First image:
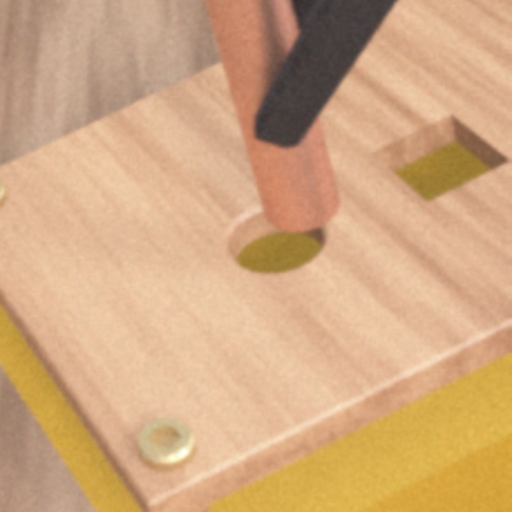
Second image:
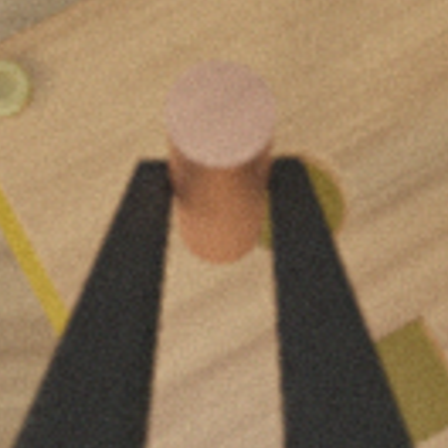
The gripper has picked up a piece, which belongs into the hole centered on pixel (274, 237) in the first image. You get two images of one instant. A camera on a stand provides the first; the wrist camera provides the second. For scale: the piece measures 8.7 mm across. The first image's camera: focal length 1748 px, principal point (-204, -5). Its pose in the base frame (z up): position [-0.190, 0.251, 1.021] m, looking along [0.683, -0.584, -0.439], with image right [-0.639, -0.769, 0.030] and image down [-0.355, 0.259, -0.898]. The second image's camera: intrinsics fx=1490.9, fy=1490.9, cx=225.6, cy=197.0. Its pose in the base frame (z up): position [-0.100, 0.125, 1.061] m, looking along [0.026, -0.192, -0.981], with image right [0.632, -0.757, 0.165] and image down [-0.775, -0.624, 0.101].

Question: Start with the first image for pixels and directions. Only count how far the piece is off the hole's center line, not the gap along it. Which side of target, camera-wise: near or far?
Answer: Near.
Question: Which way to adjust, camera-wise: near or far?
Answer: Far.
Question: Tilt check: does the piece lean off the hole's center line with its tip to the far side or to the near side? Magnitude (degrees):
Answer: near side, 1 deg
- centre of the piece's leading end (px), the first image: (301, 205)
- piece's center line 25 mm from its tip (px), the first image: (256, 34)
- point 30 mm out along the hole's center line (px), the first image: (230, 45)
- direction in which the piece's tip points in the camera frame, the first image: [0.34, 0.80, 0.49]
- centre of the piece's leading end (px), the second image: (220, 223)
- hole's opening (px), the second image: (293, 201)
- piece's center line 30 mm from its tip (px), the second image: (220, 139)
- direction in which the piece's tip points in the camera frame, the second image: [0.00, 0.25, 0.97]
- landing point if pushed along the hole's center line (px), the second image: (221, 243)
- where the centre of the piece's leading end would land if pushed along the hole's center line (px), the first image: (317, 279)
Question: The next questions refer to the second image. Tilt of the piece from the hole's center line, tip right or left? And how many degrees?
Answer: left, 1 deg
